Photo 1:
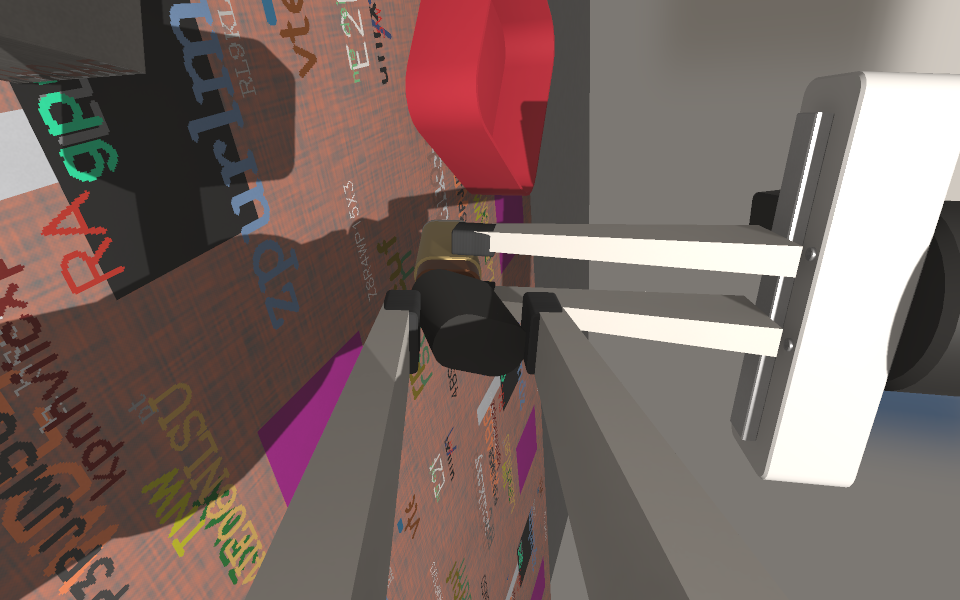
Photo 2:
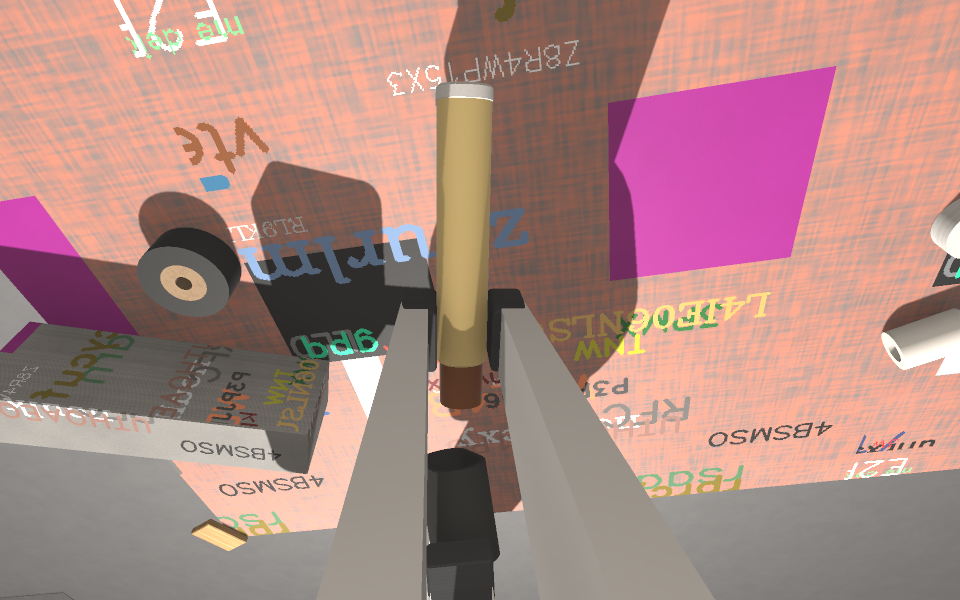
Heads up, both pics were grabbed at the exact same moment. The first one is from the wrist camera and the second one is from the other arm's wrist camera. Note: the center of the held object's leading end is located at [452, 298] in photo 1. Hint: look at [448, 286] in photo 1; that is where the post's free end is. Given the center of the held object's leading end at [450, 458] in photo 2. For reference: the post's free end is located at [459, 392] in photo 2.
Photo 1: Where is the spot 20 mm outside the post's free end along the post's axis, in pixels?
[448, 304]
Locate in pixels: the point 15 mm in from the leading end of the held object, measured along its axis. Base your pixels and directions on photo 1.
[467, 321]
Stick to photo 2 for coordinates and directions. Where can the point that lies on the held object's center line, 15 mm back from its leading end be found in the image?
[457, 506]
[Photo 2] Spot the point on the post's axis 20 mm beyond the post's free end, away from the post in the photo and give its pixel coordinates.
[459, 451]
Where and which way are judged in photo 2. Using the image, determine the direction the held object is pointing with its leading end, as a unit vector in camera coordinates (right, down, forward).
[-0.15, -0.99, 0.02]
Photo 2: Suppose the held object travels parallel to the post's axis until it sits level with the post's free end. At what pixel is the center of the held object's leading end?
[450, 394]
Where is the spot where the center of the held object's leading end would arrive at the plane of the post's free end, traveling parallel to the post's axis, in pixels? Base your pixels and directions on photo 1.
[452, 278]
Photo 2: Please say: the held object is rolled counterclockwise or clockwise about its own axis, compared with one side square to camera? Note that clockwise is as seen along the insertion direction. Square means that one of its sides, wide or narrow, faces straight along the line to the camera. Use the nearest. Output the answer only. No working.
clockwise
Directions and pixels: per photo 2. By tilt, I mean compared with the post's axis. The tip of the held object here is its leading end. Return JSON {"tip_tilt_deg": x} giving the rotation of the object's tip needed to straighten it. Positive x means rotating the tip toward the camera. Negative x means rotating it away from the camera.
{"tip_tilt_deg": 15}
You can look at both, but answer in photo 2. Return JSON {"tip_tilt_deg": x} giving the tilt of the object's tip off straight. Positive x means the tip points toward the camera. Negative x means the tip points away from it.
{"tip_tilt_deg": -15}
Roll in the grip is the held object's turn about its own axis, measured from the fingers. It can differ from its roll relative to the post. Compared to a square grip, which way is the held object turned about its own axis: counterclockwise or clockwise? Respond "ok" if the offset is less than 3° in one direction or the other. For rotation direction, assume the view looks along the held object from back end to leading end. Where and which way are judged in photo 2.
clockwise
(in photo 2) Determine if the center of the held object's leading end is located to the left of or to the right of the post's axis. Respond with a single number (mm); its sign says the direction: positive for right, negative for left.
-2.8
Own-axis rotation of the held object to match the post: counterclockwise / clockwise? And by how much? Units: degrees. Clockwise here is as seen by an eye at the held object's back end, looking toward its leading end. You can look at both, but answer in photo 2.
21° counterclockwise
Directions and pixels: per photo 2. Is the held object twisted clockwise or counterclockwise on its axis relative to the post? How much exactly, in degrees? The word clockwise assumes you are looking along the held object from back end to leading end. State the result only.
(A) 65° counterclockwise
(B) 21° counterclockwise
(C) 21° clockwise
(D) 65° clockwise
C
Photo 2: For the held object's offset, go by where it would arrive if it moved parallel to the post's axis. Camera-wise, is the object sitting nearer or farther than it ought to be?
nearer
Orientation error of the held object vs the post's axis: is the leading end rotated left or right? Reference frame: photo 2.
left
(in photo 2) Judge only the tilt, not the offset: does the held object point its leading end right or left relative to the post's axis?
left
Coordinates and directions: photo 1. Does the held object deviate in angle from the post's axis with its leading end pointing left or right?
left
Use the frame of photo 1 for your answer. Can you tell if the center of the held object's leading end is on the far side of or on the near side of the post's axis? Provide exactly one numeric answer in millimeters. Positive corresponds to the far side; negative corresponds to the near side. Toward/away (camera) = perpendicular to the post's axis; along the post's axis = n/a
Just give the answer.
-2.8
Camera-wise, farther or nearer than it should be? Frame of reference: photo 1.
Nearer
